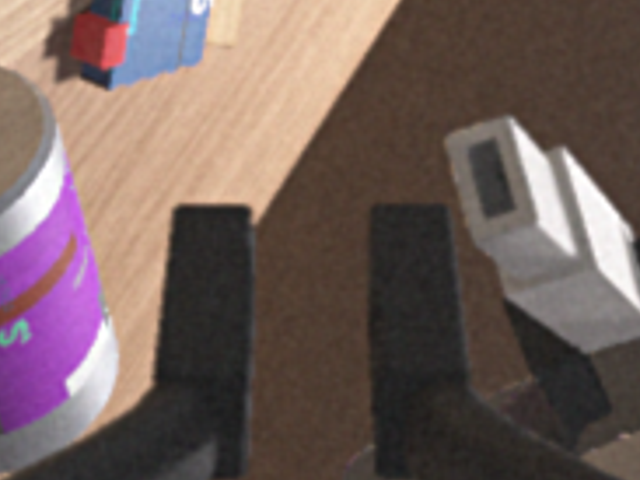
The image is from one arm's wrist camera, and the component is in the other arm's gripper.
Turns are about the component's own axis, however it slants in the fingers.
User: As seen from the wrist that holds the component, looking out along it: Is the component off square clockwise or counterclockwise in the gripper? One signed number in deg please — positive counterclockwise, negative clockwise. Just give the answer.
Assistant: +8
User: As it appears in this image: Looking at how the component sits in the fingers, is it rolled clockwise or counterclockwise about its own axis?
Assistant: clockwise
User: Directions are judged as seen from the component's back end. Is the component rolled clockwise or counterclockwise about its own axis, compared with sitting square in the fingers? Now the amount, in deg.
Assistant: 8 degrees counterclockwise
